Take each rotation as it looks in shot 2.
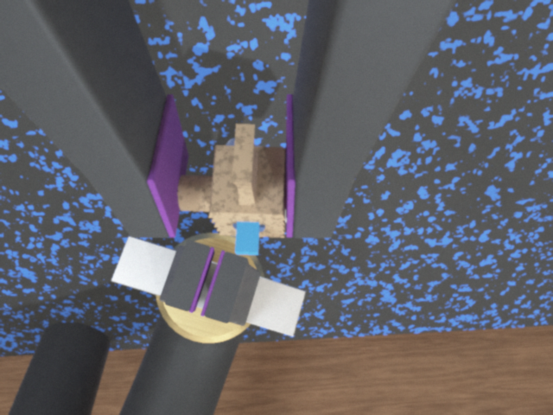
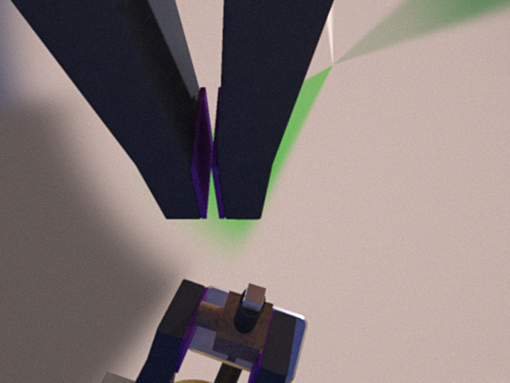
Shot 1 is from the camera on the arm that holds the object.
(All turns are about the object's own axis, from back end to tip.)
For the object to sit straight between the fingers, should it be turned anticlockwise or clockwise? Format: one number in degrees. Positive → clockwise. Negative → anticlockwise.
+2
